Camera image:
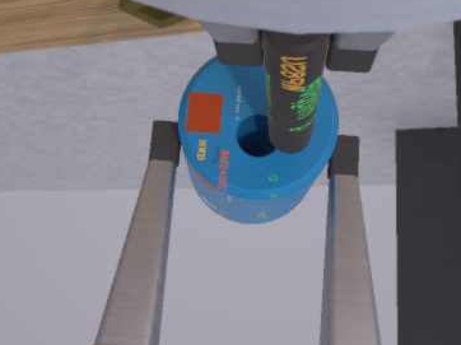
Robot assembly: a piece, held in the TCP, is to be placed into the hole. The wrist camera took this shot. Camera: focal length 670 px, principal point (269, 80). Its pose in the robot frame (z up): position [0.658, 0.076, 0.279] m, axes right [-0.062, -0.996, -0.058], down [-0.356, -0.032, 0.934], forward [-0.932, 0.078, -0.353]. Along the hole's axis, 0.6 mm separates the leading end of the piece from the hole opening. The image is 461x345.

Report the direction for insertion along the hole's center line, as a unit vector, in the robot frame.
[-0.99, 0.12, -0.02]
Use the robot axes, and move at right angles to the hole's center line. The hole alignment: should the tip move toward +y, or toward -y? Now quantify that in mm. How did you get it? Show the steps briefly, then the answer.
Move to the right ≈ -9.3 mm, along [-0.13, -0.97, 0.20]
Move further from the camera ≈ -2.9 mm, along [0.00, -0.20, -0.98]
y: -9.3 × -0.97 + -2.9 × -0.2 = 9.6 mm
=> 9.6 mm +y
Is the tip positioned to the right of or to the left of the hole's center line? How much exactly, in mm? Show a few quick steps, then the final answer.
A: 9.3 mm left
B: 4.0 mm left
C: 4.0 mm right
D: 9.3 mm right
Tip at (290, 133), hole at (258, 134)
Gap along the axis ≈ 0.6 mm
Pushed straight in, it lands at (290, 134)
Its miss has a component of 30.4 px to the right
Scale that way ≈ 3.28 px/mm
Offset = 30.4 / 3.28 = 9.3 mm
=> D
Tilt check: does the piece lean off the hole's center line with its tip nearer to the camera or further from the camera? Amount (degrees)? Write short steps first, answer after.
Tip at (290, 133)
50 mm back along its center line: (293, 81)
If it were straight, that would be at (309, 79)
The difference has a component of 6.0 px nearer to the camera
At about 4.01 px/mm, that's 6.0 / 4.01 = 1.5 mm
Its back end leans asin(1.5 / 50) = 2° that way, so its tip points further from the camera
=> 2° further
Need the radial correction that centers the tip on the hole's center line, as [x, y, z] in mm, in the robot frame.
[1.2, 9.6, 1.0]
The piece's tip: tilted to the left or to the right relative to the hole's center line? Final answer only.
Right
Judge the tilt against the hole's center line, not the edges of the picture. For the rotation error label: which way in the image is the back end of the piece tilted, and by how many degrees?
Left, 4°
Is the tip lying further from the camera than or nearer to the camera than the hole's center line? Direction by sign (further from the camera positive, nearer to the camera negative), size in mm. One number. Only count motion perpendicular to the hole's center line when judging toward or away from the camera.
2.9
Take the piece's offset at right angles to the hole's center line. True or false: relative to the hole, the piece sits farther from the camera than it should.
True
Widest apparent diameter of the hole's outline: 44 px
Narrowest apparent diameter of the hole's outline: 42 px
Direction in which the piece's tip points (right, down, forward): [0.01, 0.32, 0.95]
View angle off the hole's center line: 15°
